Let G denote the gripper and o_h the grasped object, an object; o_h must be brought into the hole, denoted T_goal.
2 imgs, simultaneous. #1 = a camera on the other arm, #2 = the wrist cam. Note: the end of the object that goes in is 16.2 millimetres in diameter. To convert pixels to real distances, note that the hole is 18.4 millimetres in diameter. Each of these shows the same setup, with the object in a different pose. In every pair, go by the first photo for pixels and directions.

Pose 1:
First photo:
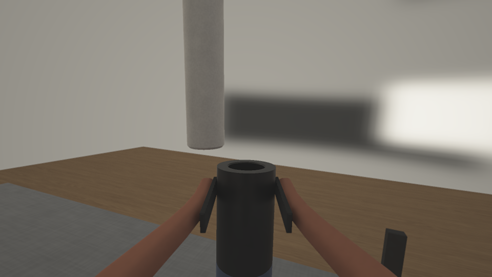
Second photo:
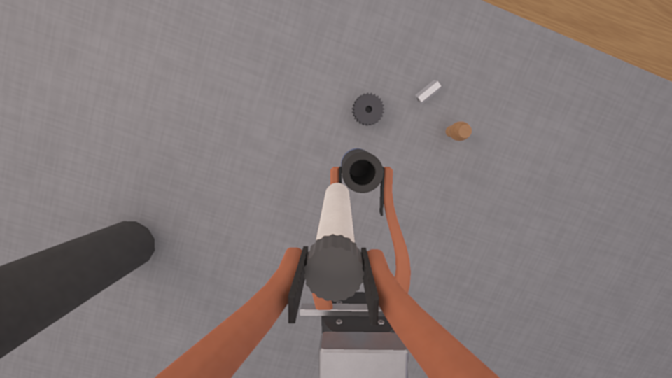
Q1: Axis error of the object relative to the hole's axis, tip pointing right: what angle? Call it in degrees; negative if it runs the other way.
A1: 1
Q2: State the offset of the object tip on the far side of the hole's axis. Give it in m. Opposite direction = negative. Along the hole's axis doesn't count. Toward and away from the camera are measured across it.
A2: -0.0118
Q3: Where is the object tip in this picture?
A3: (206, 146)

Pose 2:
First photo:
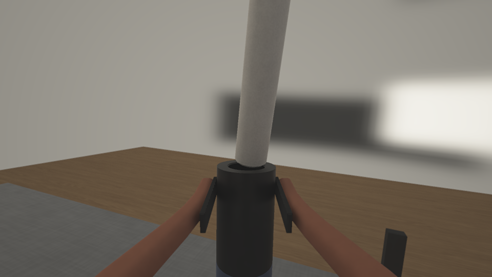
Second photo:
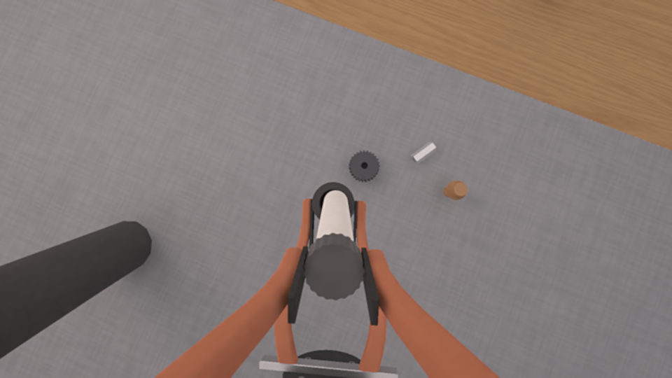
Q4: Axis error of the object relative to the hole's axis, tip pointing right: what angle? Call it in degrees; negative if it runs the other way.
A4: -5
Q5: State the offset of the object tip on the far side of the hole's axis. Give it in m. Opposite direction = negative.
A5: 0.0009
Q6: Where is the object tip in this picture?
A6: (250, 160)

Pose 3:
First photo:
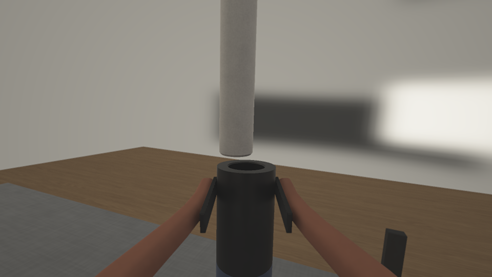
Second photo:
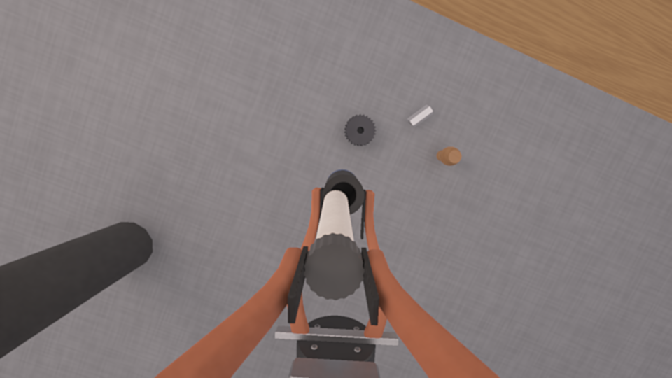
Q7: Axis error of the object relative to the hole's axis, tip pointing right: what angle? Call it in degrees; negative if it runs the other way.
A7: 0
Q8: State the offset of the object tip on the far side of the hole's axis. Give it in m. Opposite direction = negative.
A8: -0.0037
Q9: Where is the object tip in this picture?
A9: (235, 153)

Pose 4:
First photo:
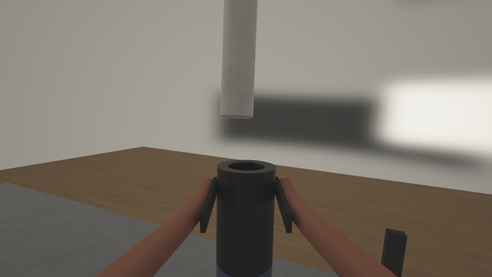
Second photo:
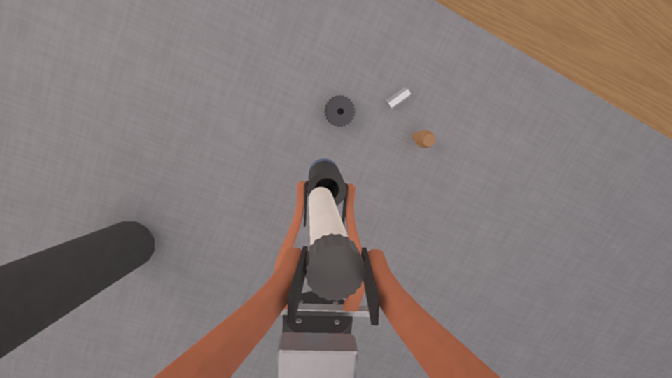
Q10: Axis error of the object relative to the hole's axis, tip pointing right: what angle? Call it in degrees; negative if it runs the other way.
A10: -1
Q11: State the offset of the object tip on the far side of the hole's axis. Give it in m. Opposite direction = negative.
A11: 0.0002
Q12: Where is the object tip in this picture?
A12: (236, 117)
